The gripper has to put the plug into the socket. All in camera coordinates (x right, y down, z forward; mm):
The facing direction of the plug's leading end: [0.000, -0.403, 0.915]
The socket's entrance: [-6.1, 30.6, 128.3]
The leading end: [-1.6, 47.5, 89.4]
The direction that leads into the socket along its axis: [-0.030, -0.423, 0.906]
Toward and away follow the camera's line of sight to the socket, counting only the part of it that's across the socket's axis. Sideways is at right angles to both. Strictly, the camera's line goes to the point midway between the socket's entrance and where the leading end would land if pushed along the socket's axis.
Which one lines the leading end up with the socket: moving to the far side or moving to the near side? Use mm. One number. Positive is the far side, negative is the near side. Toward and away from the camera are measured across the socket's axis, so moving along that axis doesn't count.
+1

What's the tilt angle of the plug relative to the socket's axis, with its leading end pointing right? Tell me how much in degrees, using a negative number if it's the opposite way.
+2

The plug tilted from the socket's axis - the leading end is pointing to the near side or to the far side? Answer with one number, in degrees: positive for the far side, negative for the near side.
+1

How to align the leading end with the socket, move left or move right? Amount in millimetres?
left, 3 mm
